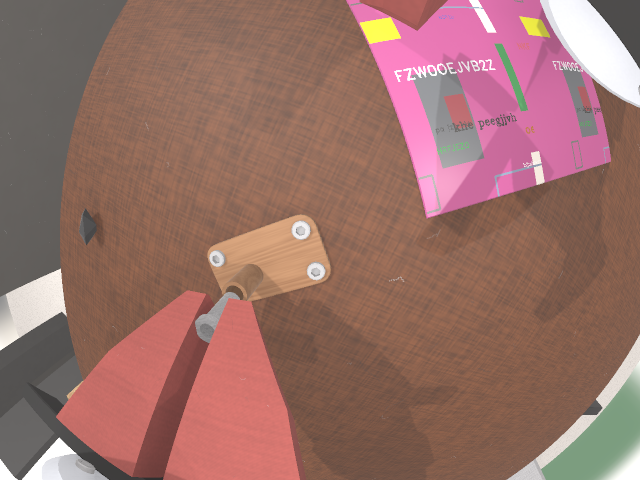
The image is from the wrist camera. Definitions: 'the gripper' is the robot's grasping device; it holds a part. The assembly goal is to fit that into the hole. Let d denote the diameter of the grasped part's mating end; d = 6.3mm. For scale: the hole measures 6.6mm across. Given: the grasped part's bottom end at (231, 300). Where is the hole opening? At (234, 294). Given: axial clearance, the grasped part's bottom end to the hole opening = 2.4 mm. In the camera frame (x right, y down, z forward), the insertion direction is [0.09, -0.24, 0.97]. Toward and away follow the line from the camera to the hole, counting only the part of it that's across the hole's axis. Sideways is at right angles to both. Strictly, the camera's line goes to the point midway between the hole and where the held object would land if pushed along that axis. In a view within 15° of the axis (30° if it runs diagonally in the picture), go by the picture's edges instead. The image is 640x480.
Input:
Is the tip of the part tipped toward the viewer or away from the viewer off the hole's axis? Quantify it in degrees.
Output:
0 degrees
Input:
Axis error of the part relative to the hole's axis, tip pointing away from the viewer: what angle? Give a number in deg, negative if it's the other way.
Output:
0
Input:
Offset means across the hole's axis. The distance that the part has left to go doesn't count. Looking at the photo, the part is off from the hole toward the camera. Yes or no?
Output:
No
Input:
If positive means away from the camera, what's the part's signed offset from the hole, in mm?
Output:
+0.8 mm
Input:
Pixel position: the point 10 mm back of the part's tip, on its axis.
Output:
(219, 316)
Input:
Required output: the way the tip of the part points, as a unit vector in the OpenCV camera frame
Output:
[0.08, -0.26, 0.96]
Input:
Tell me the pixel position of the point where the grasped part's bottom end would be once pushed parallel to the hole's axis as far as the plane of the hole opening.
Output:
(234, 297)
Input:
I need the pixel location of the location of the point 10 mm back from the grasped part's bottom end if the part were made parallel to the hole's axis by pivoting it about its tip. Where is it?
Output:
(218, 315)
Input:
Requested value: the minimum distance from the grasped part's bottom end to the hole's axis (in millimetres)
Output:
1.1
